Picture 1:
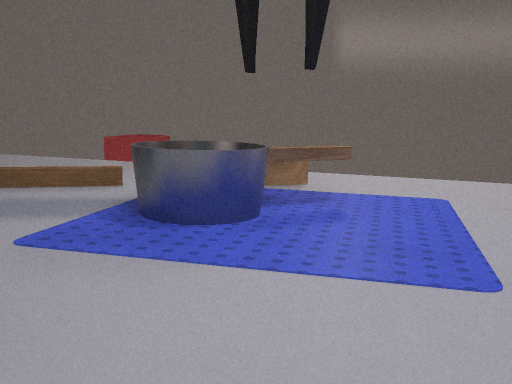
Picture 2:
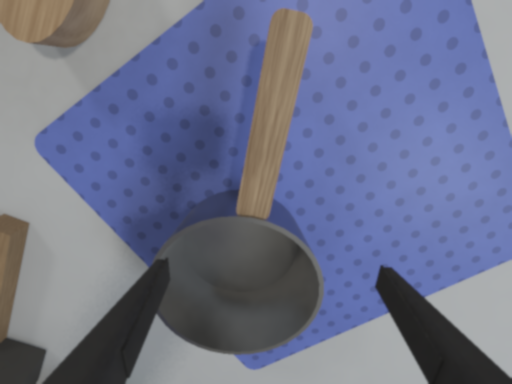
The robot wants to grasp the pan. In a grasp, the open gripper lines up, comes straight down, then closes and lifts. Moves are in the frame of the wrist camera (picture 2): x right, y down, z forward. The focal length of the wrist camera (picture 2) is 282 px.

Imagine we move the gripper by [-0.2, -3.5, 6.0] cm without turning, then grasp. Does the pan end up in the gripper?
No.

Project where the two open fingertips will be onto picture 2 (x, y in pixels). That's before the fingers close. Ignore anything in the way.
[196, 183] and [331, 189]

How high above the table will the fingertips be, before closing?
6.6 cm

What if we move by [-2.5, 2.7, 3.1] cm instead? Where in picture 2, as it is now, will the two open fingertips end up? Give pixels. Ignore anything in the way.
[137, 306] and [300, 311]

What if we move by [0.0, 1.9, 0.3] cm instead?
[171, 314] and [374, 321]

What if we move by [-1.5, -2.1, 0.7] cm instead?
[138, 214] and [334, 221]

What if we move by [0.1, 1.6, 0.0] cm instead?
[171, 308] and [379, 315]

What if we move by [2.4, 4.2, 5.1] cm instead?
[239, 318] and [381, 322]

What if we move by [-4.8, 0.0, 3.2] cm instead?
[93, 251] and [255, 257]

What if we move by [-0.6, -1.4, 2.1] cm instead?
[170, 226] and [345, 232]

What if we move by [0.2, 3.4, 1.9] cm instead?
[187, 330] and [364, 336]
